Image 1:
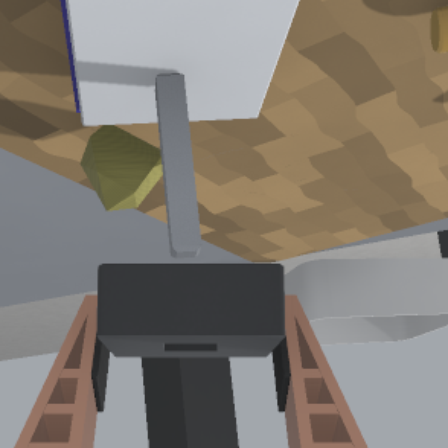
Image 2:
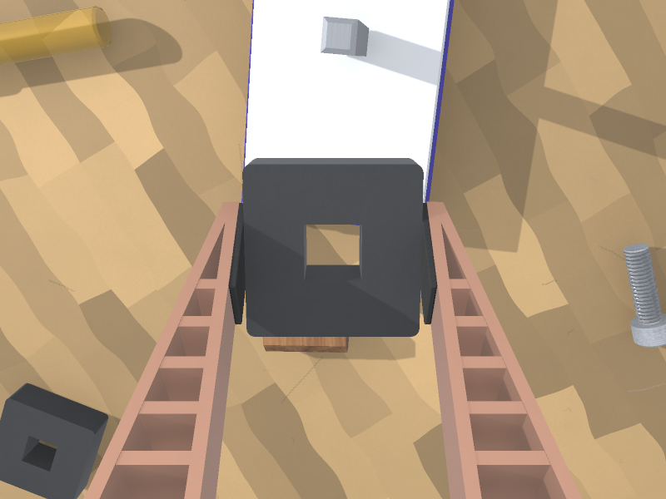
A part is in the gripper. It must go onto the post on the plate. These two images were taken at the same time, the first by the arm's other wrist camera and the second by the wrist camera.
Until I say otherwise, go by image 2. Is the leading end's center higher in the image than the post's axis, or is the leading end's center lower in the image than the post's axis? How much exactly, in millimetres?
41.9 mm lower

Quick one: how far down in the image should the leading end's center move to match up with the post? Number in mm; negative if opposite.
-41.9

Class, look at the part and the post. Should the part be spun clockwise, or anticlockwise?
clockwise

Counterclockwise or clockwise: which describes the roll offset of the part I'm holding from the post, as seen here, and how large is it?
Counterclockwise, 5°.

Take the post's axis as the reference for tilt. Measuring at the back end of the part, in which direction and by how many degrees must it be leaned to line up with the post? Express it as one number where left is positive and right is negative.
+6°

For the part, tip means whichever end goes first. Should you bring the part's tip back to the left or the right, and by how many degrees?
The right, 6°

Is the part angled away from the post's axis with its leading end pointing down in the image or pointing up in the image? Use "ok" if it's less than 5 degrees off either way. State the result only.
ok
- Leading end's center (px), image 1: (191, 284)
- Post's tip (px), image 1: (186, 254)
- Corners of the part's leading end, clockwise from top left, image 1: (96, 263), (285, 263), (265, 300), (116, 300)
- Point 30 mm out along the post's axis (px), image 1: (197, 363)
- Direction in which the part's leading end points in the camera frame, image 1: [0.00, -0.99, 0.14]
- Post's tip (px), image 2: (338, 36)
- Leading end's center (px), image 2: (333, 239)
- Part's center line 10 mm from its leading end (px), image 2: (333, 249)
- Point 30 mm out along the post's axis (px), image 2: (324, 31)
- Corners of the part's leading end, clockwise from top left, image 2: (249, 157), (416, 157), (412, 316), (253, 316)
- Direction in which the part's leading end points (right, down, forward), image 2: [0.00, -0.22, 0.98]
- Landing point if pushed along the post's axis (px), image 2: (340, 219)
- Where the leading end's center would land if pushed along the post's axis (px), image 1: (182, 194)

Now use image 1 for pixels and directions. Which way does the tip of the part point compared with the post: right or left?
Right

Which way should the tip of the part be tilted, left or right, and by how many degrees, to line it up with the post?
Left, 6 degrees
